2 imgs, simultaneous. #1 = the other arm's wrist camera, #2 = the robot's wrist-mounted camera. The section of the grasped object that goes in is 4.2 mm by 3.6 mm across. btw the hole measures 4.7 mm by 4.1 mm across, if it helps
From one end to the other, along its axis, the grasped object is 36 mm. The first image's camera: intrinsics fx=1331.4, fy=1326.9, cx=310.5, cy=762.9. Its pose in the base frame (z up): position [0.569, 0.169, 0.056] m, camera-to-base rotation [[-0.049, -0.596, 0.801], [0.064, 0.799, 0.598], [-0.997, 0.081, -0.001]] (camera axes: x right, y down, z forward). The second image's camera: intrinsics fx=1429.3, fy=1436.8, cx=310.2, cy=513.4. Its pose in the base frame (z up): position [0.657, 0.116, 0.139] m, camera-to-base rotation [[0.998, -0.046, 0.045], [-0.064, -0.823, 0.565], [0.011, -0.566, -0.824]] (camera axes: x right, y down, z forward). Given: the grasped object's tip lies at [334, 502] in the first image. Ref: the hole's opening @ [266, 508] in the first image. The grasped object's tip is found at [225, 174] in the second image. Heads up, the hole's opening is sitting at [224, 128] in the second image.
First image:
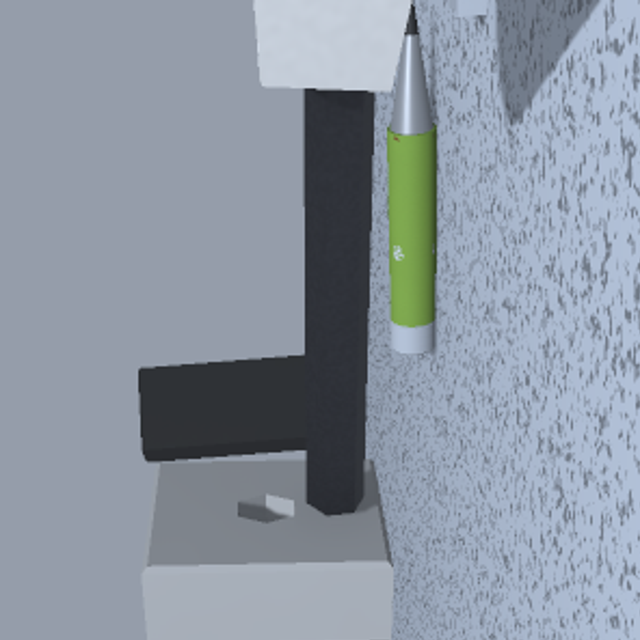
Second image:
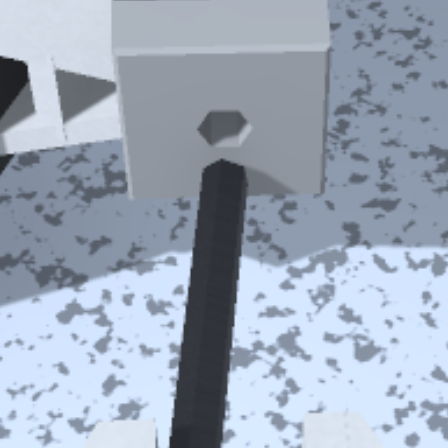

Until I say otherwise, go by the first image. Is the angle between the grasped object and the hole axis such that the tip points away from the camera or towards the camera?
away

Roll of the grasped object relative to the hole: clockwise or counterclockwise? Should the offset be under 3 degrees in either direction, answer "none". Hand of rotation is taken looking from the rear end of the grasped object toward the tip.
clockwise

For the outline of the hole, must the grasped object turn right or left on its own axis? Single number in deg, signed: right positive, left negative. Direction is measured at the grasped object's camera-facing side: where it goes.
+22
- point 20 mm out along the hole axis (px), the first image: [258, 217]
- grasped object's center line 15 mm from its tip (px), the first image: [337, 301]
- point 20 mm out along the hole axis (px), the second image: [233, 315]
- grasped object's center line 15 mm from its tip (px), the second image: [210, 308]
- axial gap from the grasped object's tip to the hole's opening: 0.03 cm
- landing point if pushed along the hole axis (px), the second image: [225, 171]
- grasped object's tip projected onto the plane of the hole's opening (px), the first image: [334, 507]

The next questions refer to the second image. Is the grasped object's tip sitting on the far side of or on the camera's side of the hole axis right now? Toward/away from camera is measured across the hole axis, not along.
far side

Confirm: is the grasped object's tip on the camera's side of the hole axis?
no
